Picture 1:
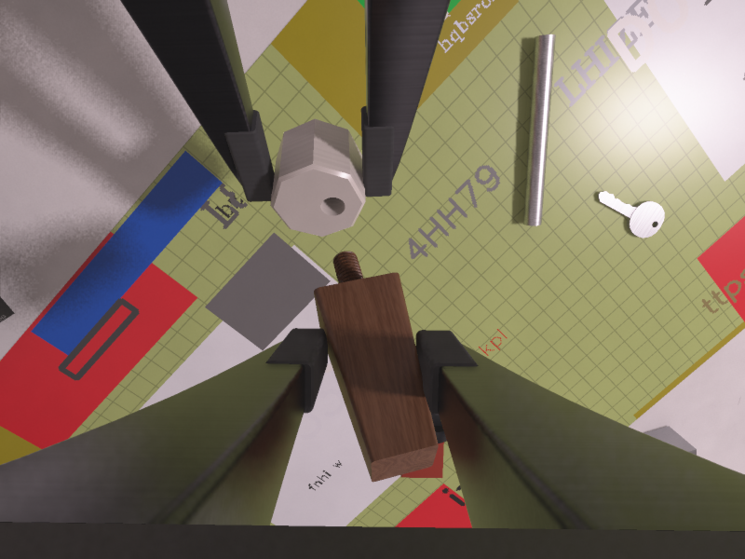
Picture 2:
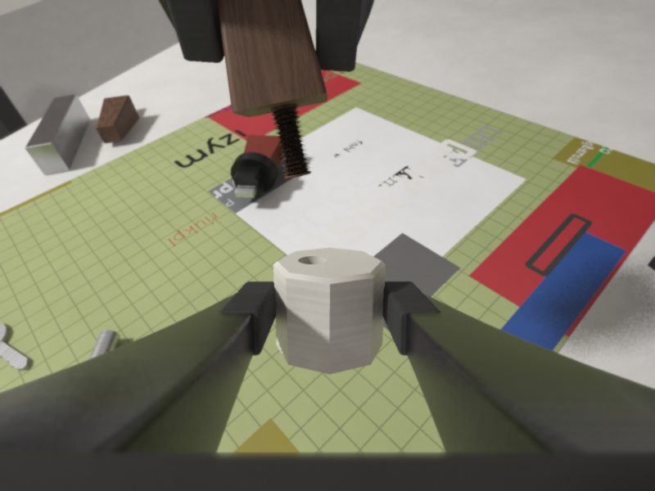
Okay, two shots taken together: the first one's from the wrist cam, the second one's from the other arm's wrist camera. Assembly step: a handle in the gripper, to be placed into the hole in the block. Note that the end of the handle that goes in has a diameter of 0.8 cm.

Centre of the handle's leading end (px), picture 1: [344, 258]
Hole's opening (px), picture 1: [333, 206]
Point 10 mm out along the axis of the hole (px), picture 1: [333, 226]
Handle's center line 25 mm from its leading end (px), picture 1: [362, 321]
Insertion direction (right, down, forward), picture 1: [-0.06, -0.77, 0.63]
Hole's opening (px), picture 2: [312, 260]
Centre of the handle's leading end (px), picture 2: [298, 175]
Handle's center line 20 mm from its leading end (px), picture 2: [283, 103]
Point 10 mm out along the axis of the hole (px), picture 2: [311, 227]
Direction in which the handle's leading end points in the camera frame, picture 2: [0.19, 0.95, 0.25]
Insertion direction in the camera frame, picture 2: [0.00, 0.97, 0.25]
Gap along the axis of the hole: 25.3 mm
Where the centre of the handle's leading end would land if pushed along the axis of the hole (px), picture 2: [299, 260]
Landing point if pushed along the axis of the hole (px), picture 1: [343, 205]
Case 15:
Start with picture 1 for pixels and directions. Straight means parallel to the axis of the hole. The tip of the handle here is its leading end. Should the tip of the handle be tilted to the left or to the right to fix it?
The tip should be tilted to the right.
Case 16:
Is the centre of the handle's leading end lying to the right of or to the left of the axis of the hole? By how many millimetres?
3.7 mm right
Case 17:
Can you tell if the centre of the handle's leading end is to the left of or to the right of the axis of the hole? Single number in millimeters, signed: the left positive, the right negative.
-3.7
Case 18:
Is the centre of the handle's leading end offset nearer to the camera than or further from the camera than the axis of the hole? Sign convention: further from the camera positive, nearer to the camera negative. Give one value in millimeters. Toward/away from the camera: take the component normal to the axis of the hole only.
-0.5
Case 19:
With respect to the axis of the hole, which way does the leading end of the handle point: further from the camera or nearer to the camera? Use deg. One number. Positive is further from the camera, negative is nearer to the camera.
1
